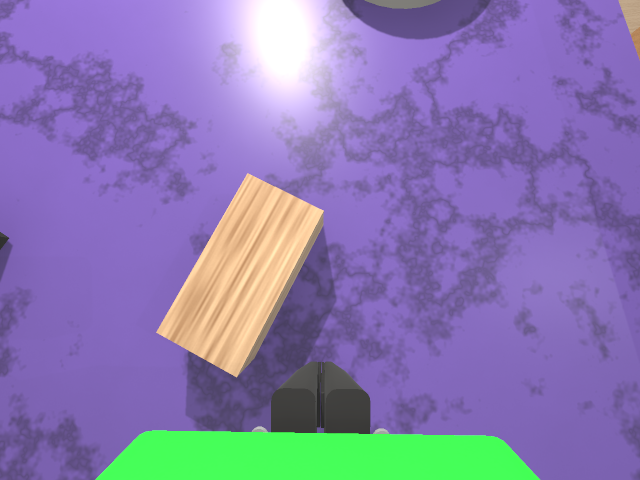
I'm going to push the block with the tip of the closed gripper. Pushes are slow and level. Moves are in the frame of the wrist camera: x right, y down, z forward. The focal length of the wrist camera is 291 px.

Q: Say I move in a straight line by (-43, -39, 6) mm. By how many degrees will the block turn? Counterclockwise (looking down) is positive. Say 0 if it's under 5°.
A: -36
